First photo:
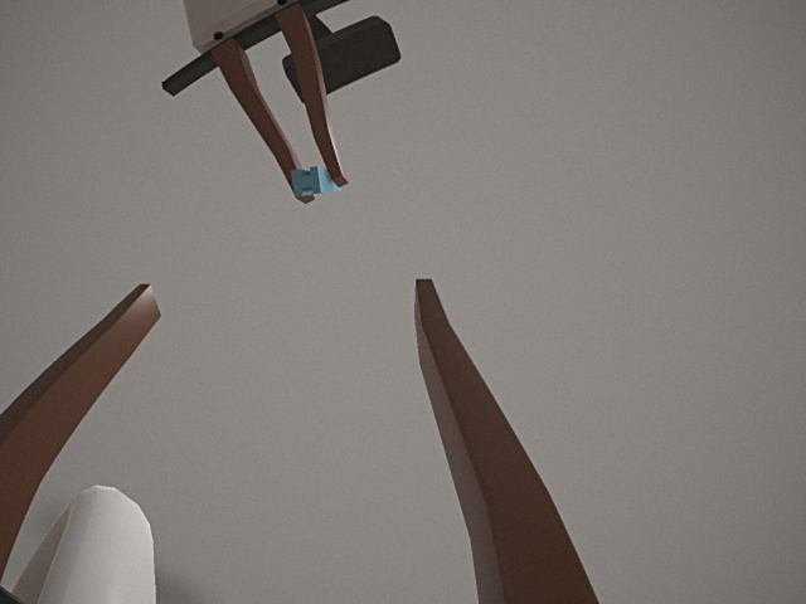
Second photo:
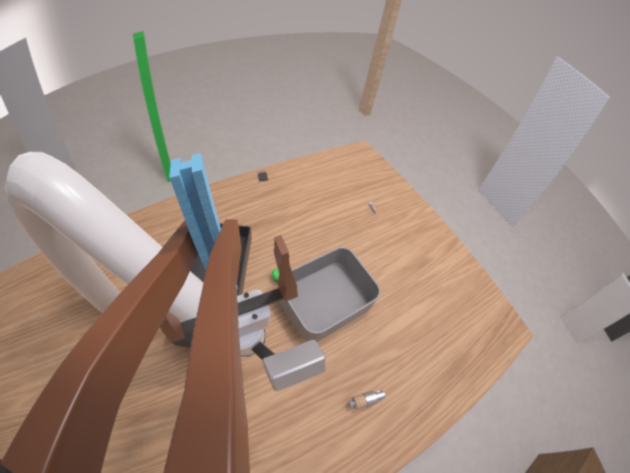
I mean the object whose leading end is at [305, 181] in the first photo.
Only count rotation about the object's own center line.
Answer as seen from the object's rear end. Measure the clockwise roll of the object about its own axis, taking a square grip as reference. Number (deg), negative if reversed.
-17

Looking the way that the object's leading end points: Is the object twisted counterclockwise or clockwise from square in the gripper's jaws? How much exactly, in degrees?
counterclockwise, 17 degrees

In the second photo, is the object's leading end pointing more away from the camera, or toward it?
away
